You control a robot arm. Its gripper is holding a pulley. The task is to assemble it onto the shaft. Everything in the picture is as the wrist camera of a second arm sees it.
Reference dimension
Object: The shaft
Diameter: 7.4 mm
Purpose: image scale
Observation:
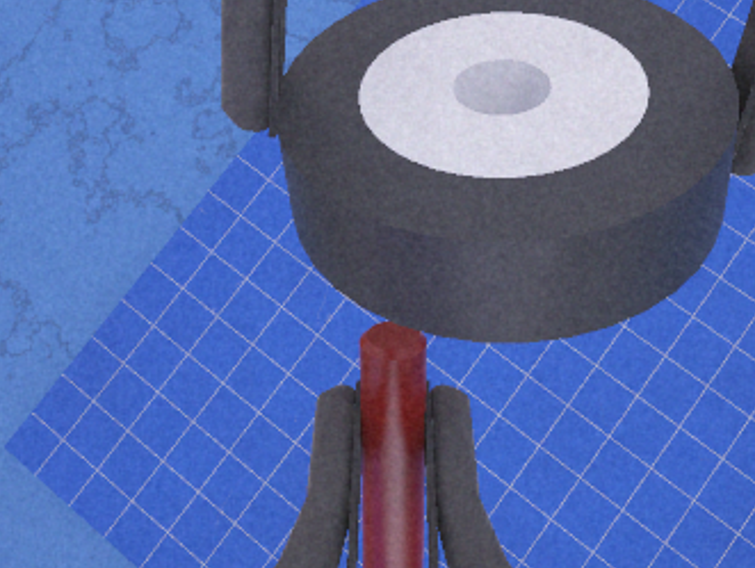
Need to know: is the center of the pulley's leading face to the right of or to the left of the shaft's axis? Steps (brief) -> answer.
Leading end at (503, 188), shaft at (393, 335)
Gap along the axis ≈ 20.7 mm
Pushed straight on, it lands at (495, 369)
Its miss has a component of 103.3 px to the right
Scale that way ≈ 9.37 px/mm
Offset = 103.3 / 9.37 = 11.0 mm
Answer: Right
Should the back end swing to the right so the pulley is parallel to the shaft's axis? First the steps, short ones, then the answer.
Leading end at (503, 188)
10 mm back along its center line: (502, 104)
If it were straight, that would be at (507, 90)
The difference has a component of 6.8 px to the left
At about 10.93 px/mm, that's 6.8 / 10.93 = 0.6 mm
Its back end leans asin(0.6 / 10) = 3° that way, so its leading end points to the right
Answer: Yes
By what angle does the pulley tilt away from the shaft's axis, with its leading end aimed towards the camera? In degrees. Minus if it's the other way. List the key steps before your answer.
If it were straight, the pulley would be seen about 66° from end-on
It's seen about 50° from end-on
Its back end leans 66 - 50 = 16° nearer to the camera, so its leading end points further from the camera
Answer: -16
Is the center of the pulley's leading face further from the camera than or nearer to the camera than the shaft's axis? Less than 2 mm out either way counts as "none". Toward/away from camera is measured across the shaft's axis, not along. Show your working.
Leading end at (503, 188), shaft at (393, 335)
Gap along the axis ≈ 20.7 mm
Pushed straight on, it lands at (495, 369)
Its miss has a component of 31.5 px nearer to the camera
Scale that way ≈ 5.22 px/mm
Offset = 31.5 / 5.22 = 6.0 mm
Answer: Nearer
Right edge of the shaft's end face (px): (419, 335)
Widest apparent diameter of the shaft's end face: 53 px
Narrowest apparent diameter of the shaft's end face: 29 px
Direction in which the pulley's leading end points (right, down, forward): [0.08, 0.79, 0.61]
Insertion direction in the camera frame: [0.00, 0.93, 0.38]
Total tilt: 16°
